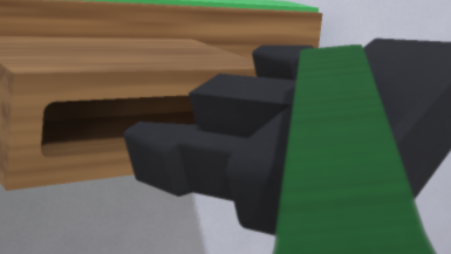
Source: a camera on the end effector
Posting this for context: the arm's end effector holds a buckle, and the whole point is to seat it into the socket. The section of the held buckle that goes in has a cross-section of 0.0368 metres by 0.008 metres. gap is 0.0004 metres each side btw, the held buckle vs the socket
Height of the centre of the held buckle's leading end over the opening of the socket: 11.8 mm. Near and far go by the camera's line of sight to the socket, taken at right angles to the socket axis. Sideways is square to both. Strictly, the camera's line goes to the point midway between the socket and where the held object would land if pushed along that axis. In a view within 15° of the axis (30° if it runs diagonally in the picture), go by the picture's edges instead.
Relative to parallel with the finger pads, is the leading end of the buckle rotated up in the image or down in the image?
Down
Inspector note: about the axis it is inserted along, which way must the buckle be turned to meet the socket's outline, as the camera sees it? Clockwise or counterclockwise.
clockwise
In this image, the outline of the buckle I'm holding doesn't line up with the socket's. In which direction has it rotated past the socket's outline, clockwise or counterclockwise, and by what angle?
Counterclockwise, 19.7°.
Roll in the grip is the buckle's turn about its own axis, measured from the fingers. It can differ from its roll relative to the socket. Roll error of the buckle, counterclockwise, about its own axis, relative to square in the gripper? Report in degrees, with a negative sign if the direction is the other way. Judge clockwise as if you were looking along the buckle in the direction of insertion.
-1.4
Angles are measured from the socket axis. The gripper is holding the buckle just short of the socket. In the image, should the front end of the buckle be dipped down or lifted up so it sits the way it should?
up
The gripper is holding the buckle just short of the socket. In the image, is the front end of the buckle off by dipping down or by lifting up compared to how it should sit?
down
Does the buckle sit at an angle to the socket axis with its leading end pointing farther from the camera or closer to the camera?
Closer
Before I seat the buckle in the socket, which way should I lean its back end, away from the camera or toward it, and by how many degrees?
Toward the camera, by 13.0 degrees.
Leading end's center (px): (207, 105)
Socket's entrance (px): (157, 121)
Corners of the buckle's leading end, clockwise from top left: (122, 132), (263, 43), (271, 85), (136, 182)
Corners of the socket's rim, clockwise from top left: (44, 102), (253, 91), (248, 137), (39, 158)
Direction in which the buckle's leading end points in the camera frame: [-0.86, -0.04, 0.51]
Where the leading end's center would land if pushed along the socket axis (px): (172, 88)
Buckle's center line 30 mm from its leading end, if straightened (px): (328, 163)
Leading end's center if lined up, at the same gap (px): (191, 141)
